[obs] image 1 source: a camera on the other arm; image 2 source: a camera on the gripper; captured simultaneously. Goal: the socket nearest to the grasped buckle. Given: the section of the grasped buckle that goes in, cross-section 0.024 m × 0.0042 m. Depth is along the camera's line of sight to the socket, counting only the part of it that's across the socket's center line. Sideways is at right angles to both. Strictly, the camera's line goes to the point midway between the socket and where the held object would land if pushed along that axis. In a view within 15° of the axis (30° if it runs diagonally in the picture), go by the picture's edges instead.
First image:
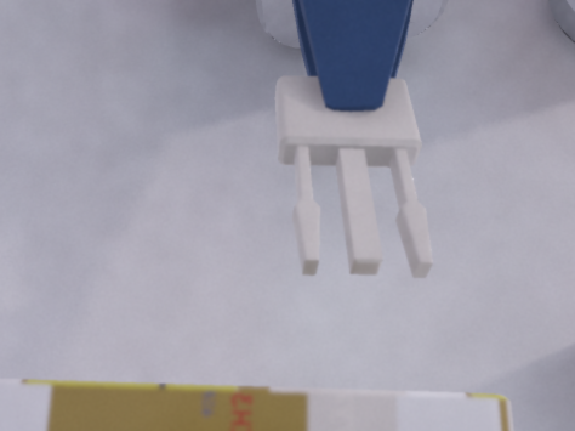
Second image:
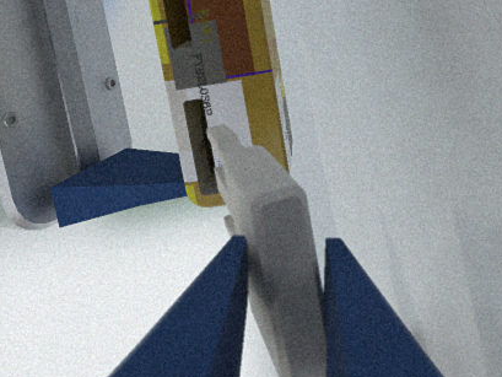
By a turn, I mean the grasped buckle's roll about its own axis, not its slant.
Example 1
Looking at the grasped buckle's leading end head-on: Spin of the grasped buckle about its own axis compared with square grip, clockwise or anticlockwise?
clockwise
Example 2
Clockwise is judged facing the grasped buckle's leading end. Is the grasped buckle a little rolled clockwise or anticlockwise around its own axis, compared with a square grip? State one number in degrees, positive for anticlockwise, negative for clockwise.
-11.2
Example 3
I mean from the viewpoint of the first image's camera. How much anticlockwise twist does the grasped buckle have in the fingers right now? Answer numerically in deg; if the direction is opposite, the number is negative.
-11.2
